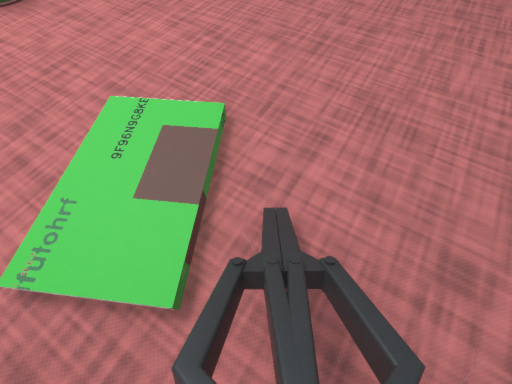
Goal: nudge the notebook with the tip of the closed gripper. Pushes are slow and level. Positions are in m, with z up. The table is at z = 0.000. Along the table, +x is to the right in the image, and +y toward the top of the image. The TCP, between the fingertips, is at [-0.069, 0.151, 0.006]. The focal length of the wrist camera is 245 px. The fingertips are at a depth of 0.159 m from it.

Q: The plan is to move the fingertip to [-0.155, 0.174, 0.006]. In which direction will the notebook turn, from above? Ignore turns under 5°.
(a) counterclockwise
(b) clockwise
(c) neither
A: c

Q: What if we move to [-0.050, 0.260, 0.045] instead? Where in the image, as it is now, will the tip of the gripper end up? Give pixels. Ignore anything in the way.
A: [298, 54]
